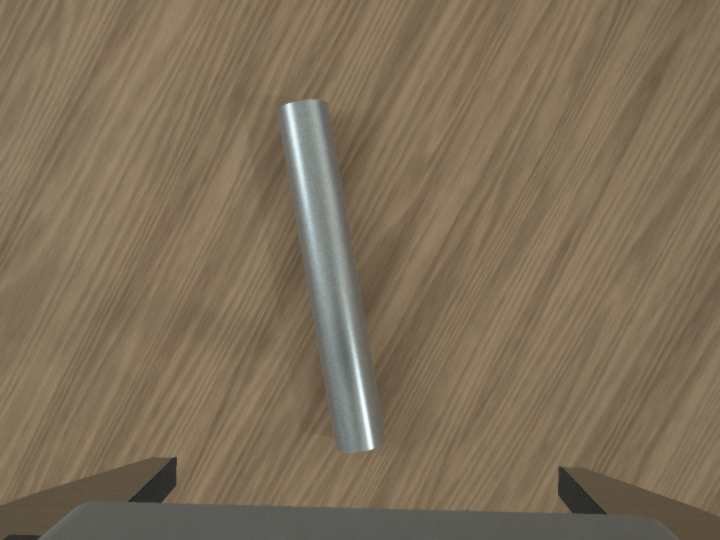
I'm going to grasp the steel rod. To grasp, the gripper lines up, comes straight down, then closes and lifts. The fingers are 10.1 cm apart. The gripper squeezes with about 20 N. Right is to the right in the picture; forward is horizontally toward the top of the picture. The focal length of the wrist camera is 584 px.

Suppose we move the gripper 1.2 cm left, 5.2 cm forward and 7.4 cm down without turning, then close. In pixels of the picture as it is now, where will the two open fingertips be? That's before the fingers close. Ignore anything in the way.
(207, 268) and (465, 273)

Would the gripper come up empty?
No.

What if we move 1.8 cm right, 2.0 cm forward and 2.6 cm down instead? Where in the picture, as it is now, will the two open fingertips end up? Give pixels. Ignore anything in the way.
(260, 375) and (589, 382)

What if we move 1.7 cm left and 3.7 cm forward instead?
(111, 332) and (493, 340)

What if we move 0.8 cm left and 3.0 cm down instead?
(181, 436) and (501, 444)

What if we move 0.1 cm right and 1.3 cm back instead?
(182, 517) and (563, 527)

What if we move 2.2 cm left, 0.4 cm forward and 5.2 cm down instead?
(162, 405) and (447, 411)

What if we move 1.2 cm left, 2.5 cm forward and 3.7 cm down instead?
(179, 355) and (486, 362)
